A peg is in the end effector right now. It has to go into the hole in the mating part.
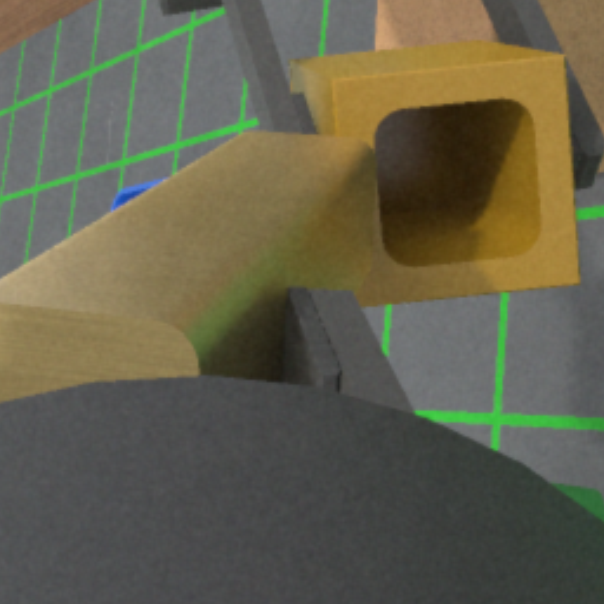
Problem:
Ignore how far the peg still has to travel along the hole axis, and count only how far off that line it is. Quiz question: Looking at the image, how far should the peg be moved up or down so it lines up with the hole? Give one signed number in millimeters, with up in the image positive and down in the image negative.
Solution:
+2.8 mm
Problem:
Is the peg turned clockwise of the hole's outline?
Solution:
Yes.
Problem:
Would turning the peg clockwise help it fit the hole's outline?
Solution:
No.
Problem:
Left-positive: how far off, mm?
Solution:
24.9 mm
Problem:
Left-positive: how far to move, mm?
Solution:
-24.9 mm
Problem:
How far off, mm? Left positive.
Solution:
24.9 mm
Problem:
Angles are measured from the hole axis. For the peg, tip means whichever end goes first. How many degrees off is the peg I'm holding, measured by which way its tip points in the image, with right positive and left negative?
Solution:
19°
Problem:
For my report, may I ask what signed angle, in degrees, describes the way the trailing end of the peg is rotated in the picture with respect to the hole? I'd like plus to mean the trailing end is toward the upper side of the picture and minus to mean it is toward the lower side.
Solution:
-2°
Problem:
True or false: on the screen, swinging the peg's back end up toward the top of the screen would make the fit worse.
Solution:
False
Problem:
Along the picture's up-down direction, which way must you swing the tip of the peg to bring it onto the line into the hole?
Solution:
Downward
